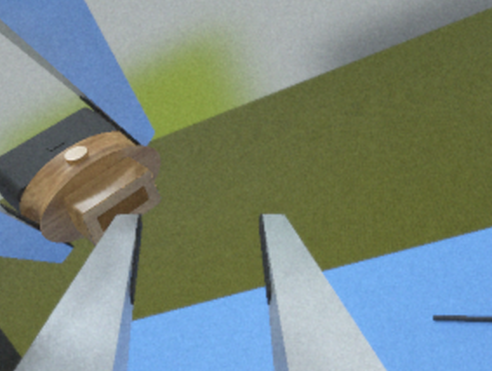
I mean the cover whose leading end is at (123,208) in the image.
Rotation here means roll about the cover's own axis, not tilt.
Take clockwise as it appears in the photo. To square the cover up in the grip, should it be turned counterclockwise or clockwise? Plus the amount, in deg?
26° counterclockwise
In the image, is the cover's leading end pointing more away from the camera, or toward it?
Toward
